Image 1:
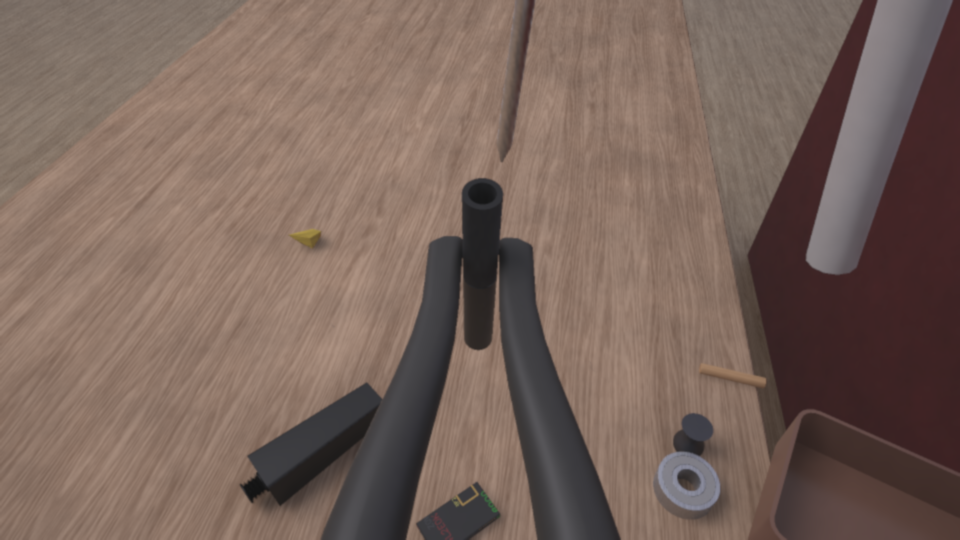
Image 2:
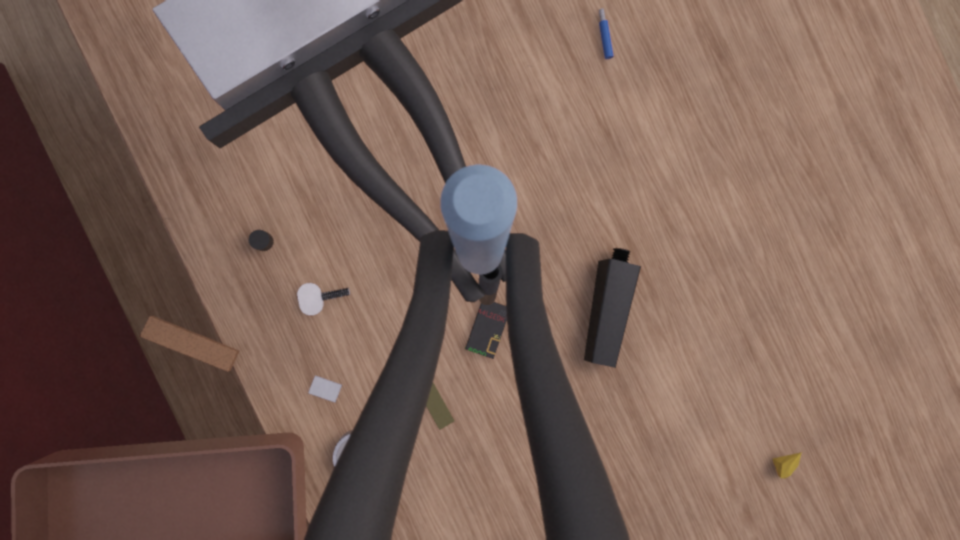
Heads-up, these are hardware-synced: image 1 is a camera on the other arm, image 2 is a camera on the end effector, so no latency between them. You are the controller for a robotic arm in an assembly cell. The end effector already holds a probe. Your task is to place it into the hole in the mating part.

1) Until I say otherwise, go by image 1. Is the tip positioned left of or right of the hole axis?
Right
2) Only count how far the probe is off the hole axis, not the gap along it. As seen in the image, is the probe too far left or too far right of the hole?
Too far right
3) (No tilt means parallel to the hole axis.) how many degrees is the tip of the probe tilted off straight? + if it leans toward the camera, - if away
+4.1°
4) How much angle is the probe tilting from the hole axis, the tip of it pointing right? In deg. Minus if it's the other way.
-3.5
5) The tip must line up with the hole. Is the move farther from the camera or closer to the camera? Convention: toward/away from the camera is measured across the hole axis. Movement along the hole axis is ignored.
Farther
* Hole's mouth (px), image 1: (482, 193)
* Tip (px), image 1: (501, 161)
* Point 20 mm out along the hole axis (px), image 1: (485, 109)
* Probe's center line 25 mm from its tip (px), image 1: (522, 23)
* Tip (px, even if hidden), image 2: (480, 267)
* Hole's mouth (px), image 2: (490, 271)
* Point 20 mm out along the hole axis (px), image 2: (492, 259)
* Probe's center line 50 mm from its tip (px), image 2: (479, 246)
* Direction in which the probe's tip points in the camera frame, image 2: [0.00, 0.09, 1.00]
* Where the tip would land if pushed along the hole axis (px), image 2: (480, 272)
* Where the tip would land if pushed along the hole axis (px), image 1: (499, 200)
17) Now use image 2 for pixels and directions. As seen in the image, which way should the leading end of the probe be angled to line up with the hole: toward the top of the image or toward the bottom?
bottom
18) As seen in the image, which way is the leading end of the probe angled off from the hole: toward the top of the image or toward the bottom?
top
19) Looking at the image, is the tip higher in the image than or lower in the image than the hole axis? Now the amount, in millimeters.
Lower, 0.4 mm
